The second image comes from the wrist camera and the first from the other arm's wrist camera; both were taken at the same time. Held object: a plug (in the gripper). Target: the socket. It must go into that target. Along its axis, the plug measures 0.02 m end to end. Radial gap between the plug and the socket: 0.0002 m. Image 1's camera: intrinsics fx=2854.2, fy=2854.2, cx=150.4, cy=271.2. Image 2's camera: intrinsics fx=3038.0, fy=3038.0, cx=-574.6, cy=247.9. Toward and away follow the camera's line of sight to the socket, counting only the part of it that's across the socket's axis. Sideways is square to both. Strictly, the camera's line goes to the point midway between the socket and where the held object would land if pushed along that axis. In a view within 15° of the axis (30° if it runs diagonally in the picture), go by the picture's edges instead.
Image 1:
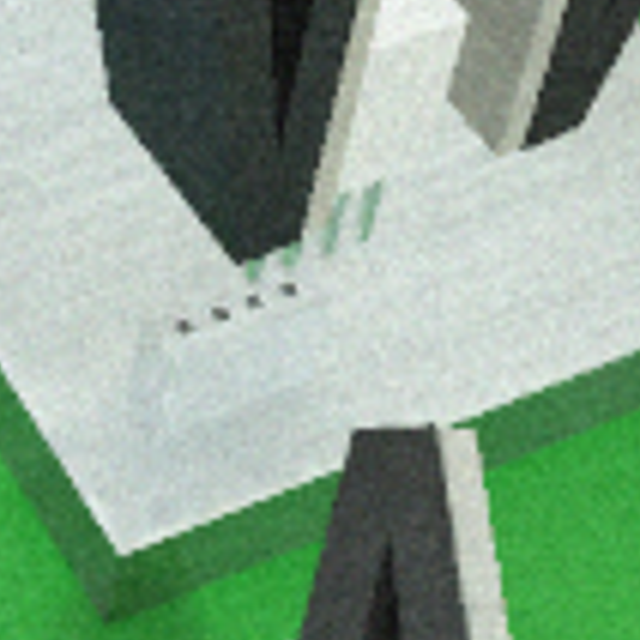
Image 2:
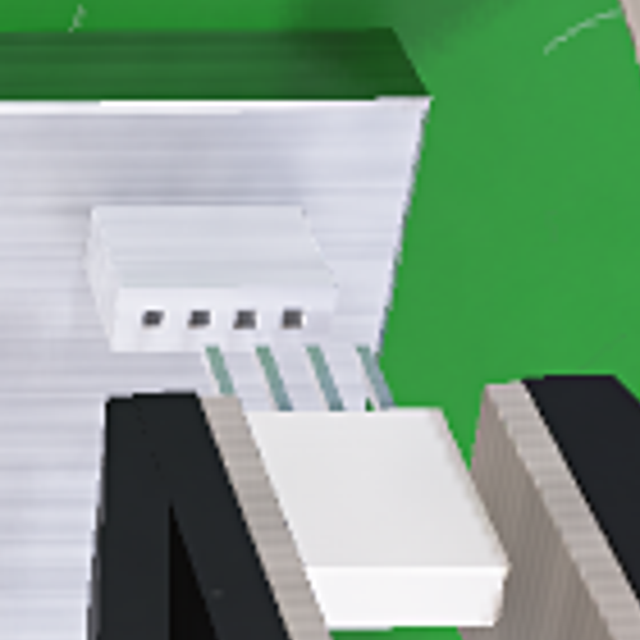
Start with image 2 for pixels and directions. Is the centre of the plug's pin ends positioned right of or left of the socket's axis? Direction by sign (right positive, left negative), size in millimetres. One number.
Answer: 2.3
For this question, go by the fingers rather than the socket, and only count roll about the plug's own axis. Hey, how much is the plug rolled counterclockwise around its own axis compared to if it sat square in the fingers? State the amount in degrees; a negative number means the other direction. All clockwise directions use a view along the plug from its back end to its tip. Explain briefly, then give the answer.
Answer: Across its tip, its midline runs from (203, 351) to (368, 350)
Square in the fingers, that would run from (202, 353) to (368, 348)
So it's rolled about 2° clockwise
Final answer: -2
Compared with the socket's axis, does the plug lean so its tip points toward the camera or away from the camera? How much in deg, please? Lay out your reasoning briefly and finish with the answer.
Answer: Tip at (285, 351)
10 mm back along its center line: (331, 469)
If it were straight, that would be at (334, 470)
The difference has a component of 1.1 px toward the camera
At about 16.05 px/mm, that's 1.1 / 16.05 = 0.1 mm
Its back end leans asin(0.1 / 10) = 1° that way, so its tip points away from the camera
Final answer: away, 1°
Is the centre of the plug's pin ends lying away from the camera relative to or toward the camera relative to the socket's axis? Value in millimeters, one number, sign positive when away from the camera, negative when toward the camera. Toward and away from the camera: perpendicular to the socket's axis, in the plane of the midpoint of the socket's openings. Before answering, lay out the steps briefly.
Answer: Image 2: tip at (285, 351), socket at (224, 319)
Image 1: tip at (306, 257), socket at (237, 306)
Let g be the gap along the axis, d the offset away from image 2's camera, and s the offset to the right in image 2
s ≈ 2.3 mm
In image 2 it looks 2.6 mm out along the axis: 0.6 g + 0.8 d - 0.01 s = 2.6
In image 1 it looks 3.4 mm across the axis (right is positive): -0.9 d - 0.43 s = 3.4
Solving: g = 10.9 mm, d = -4.9 mm
Final answer: -4.9
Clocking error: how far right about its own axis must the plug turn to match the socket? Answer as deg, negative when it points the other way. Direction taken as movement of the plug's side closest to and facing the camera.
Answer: 1
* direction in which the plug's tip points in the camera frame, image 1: [-0.13, 0.64, 0.75]
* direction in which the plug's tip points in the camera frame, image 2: [0.02, -0.54, 0.84]
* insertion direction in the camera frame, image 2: [0.00, -0.55, 0.84]
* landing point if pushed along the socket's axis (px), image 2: (238, 236)
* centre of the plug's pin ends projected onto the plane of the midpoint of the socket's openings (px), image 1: (280, 367)
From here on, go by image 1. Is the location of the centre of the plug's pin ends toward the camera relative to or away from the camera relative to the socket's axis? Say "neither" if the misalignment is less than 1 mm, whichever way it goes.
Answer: toward
